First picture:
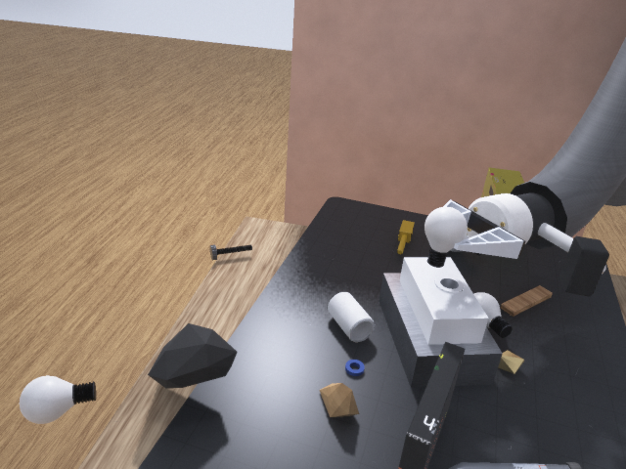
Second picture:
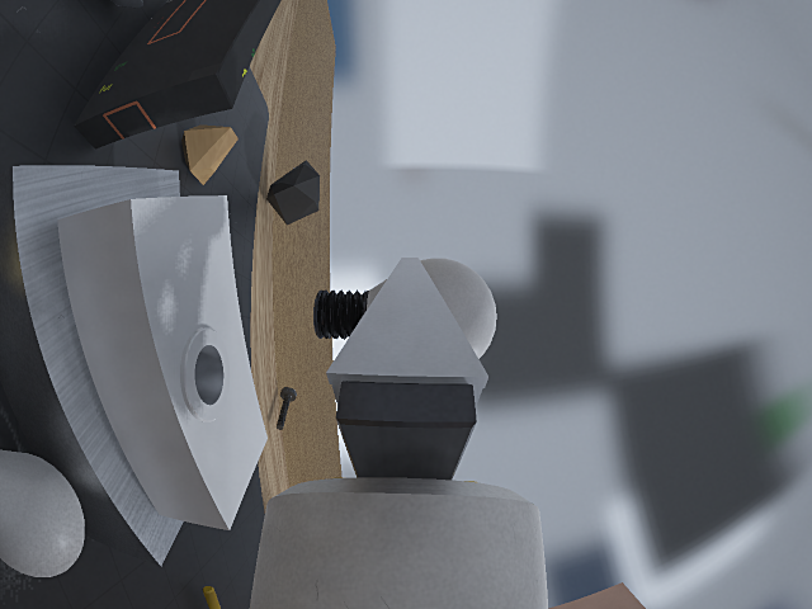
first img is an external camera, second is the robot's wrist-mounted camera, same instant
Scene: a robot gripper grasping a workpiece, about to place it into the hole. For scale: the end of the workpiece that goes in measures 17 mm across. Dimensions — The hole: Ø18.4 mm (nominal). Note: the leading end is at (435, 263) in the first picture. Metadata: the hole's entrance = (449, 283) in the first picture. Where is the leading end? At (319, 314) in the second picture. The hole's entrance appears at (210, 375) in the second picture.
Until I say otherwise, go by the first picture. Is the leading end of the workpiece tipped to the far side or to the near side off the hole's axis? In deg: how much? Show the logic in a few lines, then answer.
If it were straight, the workpiece would be seen about 58° from end-on
It's seen about 62° from end-on
Its rear end leans 62 - 58 = 4° to the far side, so its leading end points to the near side
Answer: near side, 4 degrees
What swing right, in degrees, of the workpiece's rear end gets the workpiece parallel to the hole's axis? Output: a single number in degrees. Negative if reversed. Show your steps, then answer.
Leading end at (435, 263)
50 mm back along its center line: (448, 217)
If it were straight, that would be at (445, 217)
The difference has a component of 3.0 px right
At about 1.13 px/mm, that's 3.0 / 1.13 = 2.7 mm
Its rear end leans asin(2.7 / 50) = 3° that way, so its leading end points left
Answer: -3
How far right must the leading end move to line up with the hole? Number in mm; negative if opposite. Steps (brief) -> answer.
Leading end at (435, 263), hole at (449, 283)
Gap along the axis ≈ 31.7 mm
Pushed straight in, it lands at (429, 290)
Its miss has a component of 18.0 px left
Scale that way ≈ 1.03 px/mm
Offset = 18.0 / 1.03 = 17.5 mm
Answer: +17.5
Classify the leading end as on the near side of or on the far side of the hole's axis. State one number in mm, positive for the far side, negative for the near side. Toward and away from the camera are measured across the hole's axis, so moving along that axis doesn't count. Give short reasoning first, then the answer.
The first picture: leading end at (435, 263), hole at (449, 283)
The second picture: leading end at (319, 314), hole at (210, 375)
Let g be the gap along the axis, d the offset away from the first picture's camera, and s the offset to the right in the first picture
s ≈ -17.4 mm
In the first picture it looks 15.5 mm out along the axis: 0.84 g + 0.55 d + 0.01 s = 15.5
In the second picture it looks -20.8 mm across the axis (down is positive): 1.0 d + 0.06 s = -20.8
Solving: g = 31.6 mm, d = -19.8 mm
Answer: -19.8
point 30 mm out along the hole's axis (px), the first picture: (455, 258)
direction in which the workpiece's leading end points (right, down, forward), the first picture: [-0.13, 0.88, 0.45]
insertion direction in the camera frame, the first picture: [-0.06, 0.87, 0.49]
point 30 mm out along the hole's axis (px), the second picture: (302, 376)
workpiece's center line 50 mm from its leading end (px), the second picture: (469, 317)
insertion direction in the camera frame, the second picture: [-1.00, 0.03, -0.03]
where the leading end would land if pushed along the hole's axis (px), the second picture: (234, 316)
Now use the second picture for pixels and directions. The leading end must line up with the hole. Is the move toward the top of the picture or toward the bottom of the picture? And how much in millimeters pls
down, 19.1 mm
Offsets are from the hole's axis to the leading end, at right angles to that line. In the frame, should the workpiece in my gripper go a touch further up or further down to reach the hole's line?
down
